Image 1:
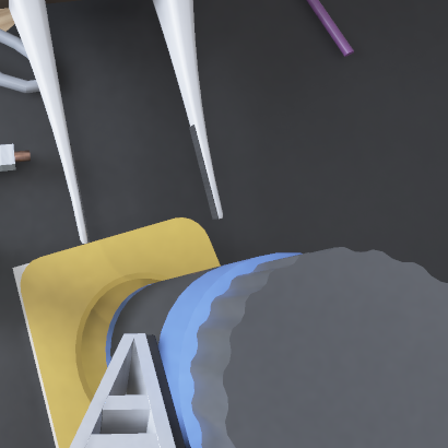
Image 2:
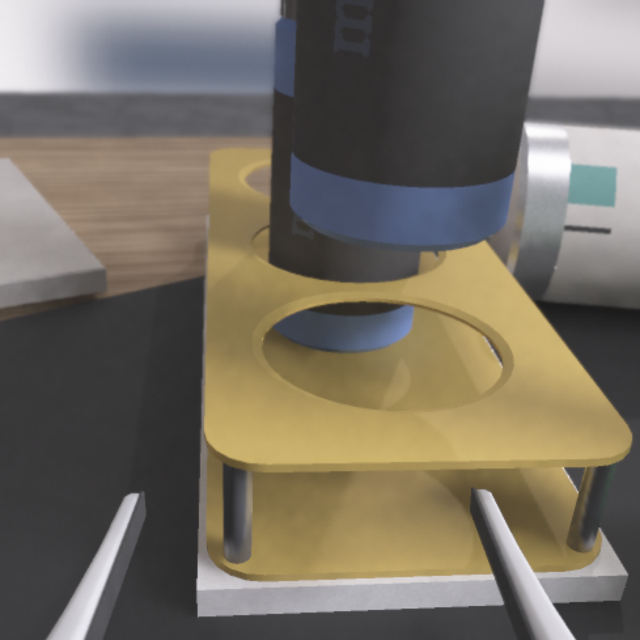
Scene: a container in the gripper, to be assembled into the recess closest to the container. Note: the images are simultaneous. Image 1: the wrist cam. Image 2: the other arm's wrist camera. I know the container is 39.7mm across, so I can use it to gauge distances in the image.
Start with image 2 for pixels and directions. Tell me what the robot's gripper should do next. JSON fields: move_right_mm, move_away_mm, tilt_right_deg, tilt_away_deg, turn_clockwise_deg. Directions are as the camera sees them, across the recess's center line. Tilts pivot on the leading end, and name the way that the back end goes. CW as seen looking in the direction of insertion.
{"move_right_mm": -0.1, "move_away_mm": 1.7, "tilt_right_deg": 0, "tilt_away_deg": 0, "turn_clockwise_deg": 0}
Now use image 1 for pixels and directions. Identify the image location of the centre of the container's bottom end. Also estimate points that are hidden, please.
(172, 353)
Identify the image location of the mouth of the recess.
(151, 352)
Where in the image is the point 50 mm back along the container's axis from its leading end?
(244, 375)
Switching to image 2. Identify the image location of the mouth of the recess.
(382, 344)
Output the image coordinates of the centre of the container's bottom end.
(396, 216)
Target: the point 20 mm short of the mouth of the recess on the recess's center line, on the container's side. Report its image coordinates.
(392, 251)
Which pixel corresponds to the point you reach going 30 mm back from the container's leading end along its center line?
(414, 42)
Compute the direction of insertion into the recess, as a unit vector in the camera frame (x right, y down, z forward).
[-0.06, 0.86, 0.51]
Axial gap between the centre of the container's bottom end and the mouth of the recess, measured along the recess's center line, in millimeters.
27.3 mm
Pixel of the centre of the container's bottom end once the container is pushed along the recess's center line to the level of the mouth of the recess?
(382, 348)
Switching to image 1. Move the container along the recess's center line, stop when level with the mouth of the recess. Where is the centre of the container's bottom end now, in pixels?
(150, 347)
